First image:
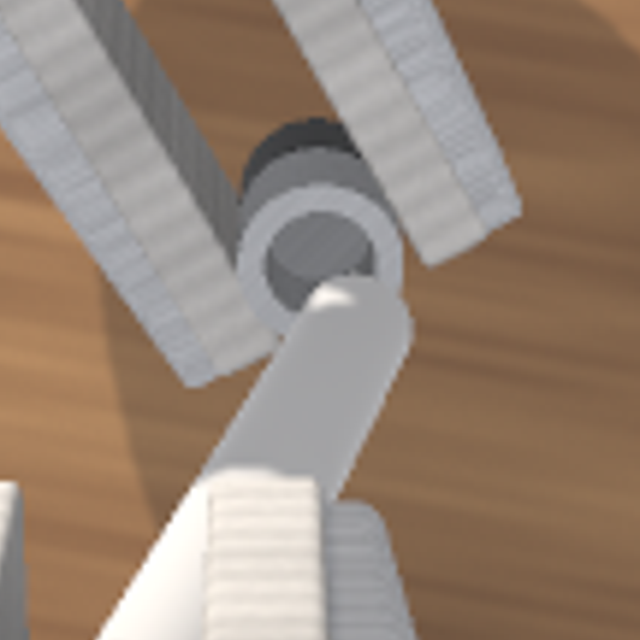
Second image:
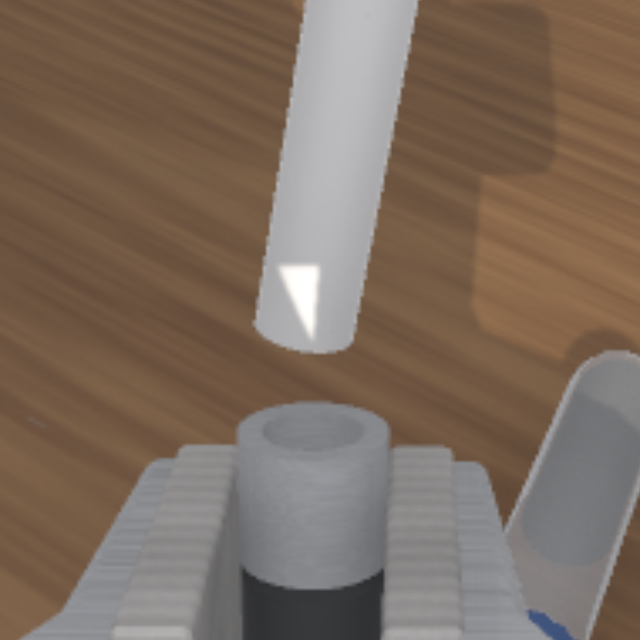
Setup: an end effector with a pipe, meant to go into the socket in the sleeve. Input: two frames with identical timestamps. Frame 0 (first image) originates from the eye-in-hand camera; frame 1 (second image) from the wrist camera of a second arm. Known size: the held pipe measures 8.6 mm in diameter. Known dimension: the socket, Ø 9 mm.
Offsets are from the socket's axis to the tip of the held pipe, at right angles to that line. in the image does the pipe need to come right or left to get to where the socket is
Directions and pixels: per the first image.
left
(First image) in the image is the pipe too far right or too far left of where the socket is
too far right
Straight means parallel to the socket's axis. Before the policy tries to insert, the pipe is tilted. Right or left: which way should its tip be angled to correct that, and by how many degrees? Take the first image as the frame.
Left, 11 degrees
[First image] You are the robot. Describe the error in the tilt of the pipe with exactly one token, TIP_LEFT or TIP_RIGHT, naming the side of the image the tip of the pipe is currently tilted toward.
TIP_RIGHT
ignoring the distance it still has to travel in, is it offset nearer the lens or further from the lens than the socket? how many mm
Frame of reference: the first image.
further from the lens, 2.9 mm
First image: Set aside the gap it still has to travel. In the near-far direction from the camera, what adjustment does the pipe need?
Move it nearer the camera.
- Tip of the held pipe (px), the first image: (356, 327)
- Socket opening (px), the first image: (320, 265)
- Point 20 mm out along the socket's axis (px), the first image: (325, 342)
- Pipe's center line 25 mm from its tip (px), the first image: (297, 435)
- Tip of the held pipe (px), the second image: (304, 330)
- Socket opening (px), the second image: (313, 430)
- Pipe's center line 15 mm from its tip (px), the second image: (332, 167)
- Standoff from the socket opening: 0.79 cm
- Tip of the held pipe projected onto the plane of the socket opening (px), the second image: (304, 414)
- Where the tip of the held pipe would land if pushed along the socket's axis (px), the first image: (353, 297)
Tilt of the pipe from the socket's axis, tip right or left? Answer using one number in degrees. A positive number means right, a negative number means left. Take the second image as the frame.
-9
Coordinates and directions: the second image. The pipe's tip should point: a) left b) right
b
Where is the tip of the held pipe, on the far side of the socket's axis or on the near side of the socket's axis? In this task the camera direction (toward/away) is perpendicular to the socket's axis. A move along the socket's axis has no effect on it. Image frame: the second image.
Far side
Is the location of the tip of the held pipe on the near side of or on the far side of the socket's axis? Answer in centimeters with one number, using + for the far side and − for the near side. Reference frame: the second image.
0.37
